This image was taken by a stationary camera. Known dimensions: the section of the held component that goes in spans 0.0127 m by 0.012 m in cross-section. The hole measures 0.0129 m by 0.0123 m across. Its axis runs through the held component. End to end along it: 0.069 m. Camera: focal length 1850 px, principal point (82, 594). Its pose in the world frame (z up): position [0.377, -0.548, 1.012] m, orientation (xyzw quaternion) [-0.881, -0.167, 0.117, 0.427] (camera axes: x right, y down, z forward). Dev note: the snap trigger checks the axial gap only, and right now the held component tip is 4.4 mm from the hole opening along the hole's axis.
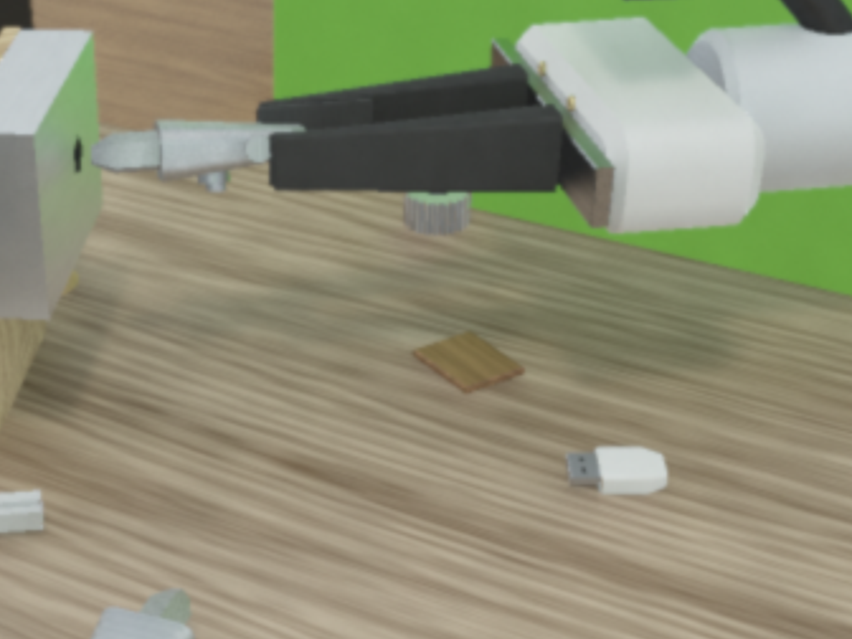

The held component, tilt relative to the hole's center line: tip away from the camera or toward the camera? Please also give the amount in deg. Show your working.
If it were straight, the held component would be seen about 77° from end-on
It's seen about 92° from end-on
Its rear end leans 92 - 77 = 15° away from the camera, so its tip points toward the camera
=> Toward, 15°

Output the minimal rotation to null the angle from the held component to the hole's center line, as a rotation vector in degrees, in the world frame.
[0, -1, -16]

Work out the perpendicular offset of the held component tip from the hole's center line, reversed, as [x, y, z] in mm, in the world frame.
[0.0, 0.0, 0.0]

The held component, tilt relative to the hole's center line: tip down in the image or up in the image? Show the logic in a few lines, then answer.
Tip at (91, 155)
50 mm back along its center line: (245, 144)
If it were straight, that would be at (244, 161)
The difference has a component of 16.7 px up in the image
At about 3.21 px/mm, that's 16.7 / 3.21 = 5.2 mm
Its rear end leans asin(5.2 / 50) = 6° that way, so its tip points down in the image
=> Down

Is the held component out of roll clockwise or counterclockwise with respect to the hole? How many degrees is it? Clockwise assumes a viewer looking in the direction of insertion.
Unclear from this view: somewhere between 32° clockwise and 2° clockwise. A closer look or another angle would help.

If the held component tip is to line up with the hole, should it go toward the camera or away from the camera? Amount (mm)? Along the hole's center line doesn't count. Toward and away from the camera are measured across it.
Can't tell exactly from this view: probably between 7.0 mm toward and 9.0 mm away. I'd look again from closer, or from another side.

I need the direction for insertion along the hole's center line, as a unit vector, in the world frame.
[-0.98, -0.19, 0.00]

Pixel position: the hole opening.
(78, 155)

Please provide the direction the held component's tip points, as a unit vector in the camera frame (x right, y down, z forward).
[-1.00, 0.08, -0.02]

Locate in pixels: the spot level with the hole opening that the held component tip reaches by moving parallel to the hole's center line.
(78, 155)

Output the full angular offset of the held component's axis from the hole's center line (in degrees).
16°
